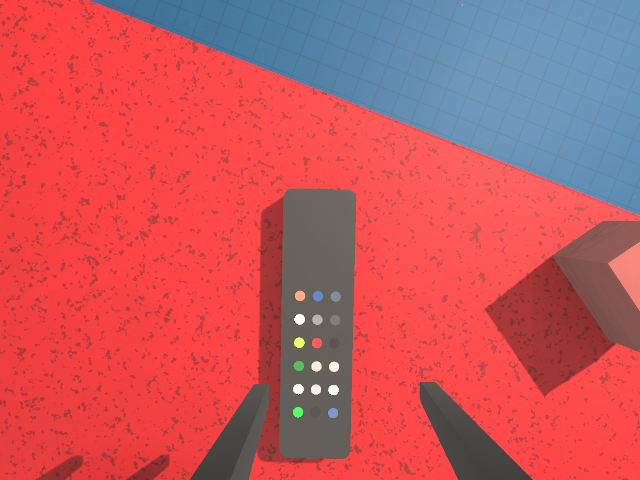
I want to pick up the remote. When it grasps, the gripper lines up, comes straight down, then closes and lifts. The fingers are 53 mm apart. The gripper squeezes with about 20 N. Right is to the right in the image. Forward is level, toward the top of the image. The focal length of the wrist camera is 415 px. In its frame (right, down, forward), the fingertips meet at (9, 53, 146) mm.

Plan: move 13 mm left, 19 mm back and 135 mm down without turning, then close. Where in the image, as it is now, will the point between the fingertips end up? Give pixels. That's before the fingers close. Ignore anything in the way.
(315, 338)

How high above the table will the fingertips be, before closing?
19 mm

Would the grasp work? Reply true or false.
false
